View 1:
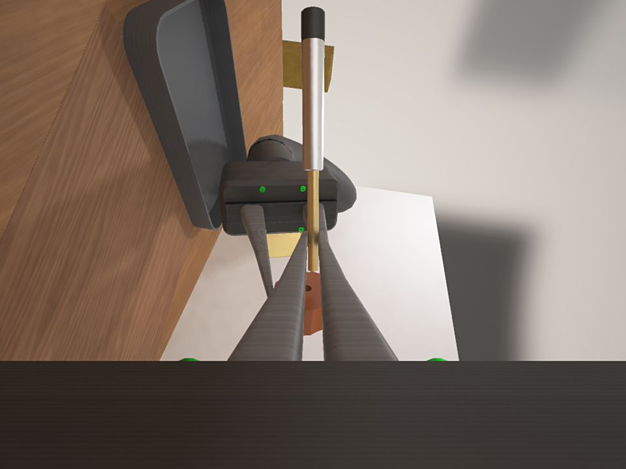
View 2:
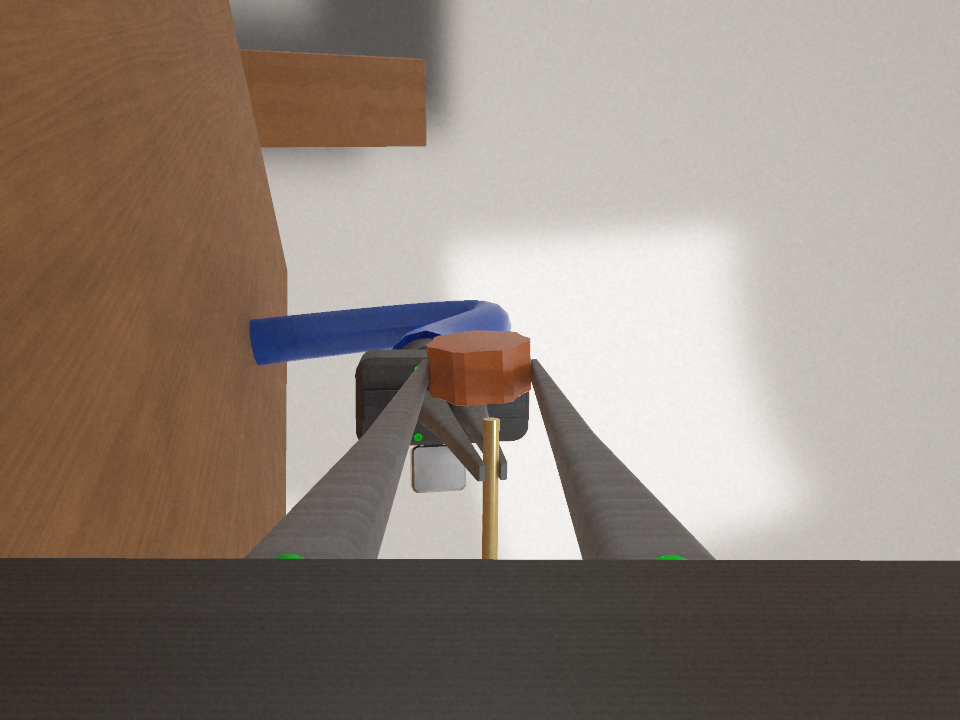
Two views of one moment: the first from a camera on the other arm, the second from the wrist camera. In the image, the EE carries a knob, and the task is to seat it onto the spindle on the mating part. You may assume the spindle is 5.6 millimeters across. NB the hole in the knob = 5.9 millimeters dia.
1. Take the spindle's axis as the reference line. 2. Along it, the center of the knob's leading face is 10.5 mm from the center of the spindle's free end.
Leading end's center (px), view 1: (306, 288)
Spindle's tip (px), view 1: (312, 269)
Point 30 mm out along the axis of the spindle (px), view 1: (312, 318)
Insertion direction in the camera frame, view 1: [0.00, -0.96, -0.28]
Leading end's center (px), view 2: (480, 388)
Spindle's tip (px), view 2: (491, 419)
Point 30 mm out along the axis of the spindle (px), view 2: (492, 332)
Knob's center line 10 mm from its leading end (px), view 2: (479, 360)
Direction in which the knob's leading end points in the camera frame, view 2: [0.04, 0.97, 0.26]
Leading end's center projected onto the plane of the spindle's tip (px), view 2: (480, 418)
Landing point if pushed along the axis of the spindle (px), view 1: (306, 270)
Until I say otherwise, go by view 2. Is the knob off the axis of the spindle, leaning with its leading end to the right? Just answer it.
Yes
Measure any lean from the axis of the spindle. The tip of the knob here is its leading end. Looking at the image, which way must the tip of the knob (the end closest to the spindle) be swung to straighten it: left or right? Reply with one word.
left
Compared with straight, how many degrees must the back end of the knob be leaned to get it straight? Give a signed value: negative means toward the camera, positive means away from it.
+11°
